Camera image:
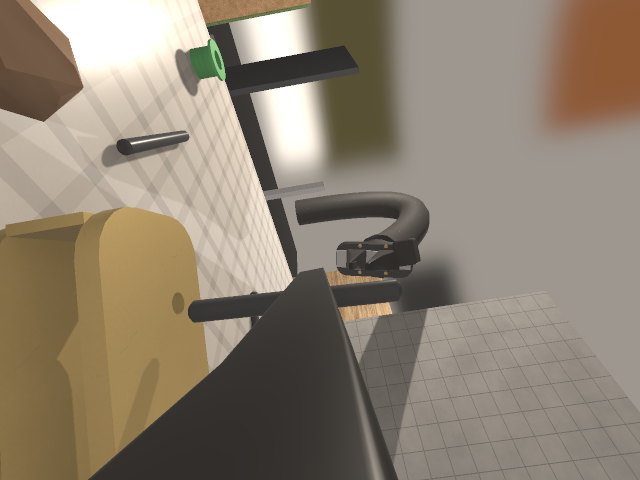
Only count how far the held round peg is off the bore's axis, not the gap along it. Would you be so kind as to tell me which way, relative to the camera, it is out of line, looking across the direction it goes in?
Toward the camera
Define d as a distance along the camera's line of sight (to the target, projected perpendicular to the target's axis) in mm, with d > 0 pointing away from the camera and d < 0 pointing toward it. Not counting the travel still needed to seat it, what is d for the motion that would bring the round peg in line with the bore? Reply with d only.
4.9
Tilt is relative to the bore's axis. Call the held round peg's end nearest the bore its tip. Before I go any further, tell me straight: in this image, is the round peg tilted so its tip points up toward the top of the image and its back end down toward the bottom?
Yes
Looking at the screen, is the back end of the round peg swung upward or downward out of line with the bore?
downward
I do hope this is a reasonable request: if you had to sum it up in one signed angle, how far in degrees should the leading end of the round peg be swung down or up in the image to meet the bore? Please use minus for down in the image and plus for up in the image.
-3°
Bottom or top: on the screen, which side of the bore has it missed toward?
bottom
